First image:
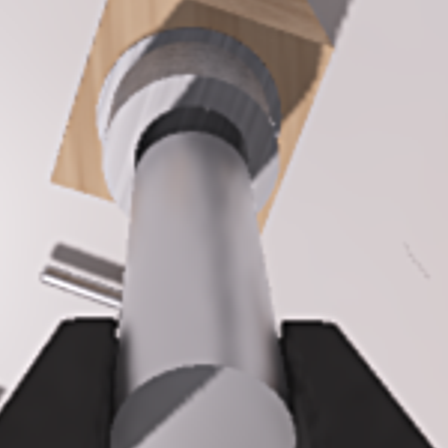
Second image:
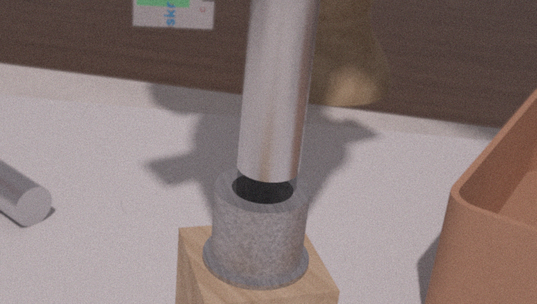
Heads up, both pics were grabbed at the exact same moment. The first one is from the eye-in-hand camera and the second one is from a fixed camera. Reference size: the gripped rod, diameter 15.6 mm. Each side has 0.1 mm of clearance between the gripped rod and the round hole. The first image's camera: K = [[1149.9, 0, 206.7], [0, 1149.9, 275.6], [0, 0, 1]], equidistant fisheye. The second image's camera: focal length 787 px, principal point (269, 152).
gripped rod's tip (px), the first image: (191, 187)
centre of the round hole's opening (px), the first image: (191, 160)
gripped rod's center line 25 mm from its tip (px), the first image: (194, 265)
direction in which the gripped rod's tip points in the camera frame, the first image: [-0.03, -0.42, 0.91]
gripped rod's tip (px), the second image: (268, 166)
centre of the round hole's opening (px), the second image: (262, 188)
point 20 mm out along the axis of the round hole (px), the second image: (269, 116)
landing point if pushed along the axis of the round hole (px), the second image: (265, 190)
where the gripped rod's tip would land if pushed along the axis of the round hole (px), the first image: (190, 170)
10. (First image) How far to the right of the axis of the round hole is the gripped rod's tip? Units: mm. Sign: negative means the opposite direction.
-0.1
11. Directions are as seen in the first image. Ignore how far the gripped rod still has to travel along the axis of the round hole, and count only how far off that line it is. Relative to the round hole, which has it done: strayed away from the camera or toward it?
away
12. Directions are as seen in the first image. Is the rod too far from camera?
Yes
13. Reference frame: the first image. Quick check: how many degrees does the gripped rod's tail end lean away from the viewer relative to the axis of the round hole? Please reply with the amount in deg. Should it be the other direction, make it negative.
0
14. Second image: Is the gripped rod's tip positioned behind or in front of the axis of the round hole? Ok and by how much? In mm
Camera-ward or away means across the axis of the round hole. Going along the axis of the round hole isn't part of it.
1.2 mm in front
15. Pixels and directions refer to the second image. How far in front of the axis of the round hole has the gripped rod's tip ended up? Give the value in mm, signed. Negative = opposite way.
1.2
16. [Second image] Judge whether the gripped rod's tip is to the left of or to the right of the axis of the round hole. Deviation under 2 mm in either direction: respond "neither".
neither
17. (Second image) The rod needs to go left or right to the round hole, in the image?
Left
